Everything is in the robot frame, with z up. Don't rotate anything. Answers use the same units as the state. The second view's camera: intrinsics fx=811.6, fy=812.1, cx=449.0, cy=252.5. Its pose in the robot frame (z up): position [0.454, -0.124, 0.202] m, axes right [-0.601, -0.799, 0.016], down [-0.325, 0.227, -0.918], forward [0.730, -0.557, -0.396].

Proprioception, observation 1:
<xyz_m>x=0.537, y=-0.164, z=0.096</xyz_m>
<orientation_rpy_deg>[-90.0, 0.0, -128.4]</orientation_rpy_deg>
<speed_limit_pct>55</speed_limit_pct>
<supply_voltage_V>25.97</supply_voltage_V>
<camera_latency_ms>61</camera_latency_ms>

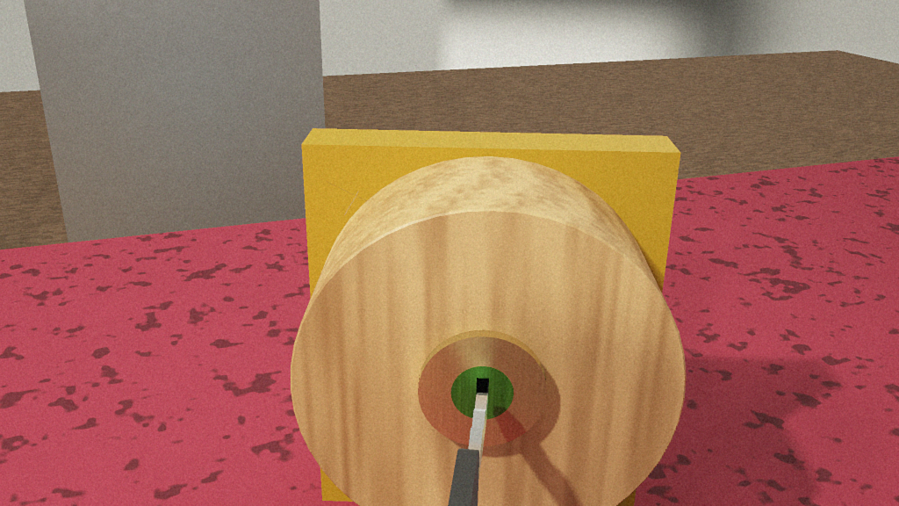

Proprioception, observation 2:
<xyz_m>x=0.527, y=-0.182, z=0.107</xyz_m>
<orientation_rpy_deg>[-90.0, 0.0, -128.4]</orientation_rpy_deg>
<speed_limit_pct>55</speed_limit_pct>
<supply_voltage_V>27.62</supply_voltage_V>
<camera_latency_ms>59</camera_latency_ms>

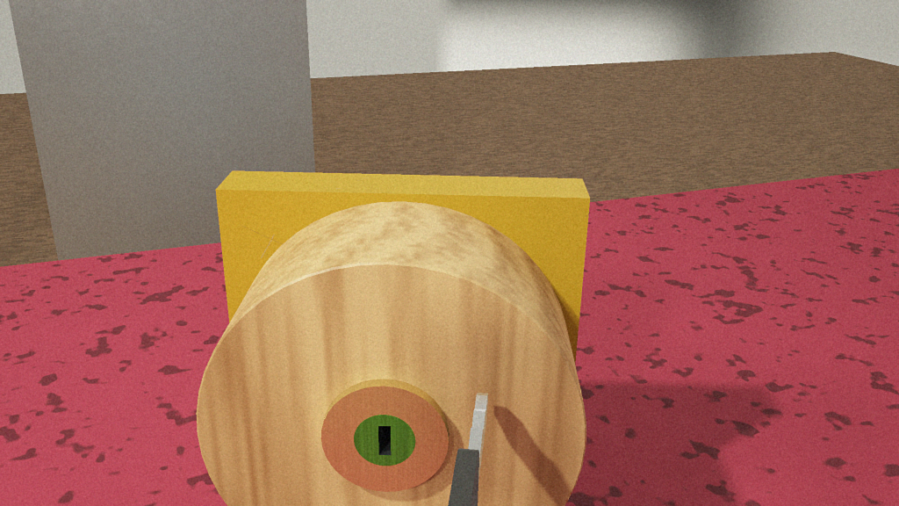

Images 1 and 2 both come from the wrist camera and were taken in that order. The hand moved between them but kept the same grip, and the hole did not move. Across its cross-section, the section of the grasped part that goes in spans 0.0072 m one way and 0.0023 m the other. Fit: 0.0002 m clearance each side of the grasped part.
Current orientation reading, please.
[-90.0, 0.0, -128.4]

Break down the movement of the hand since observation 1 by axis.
x=-0.010, y=-0.018, z=0.011
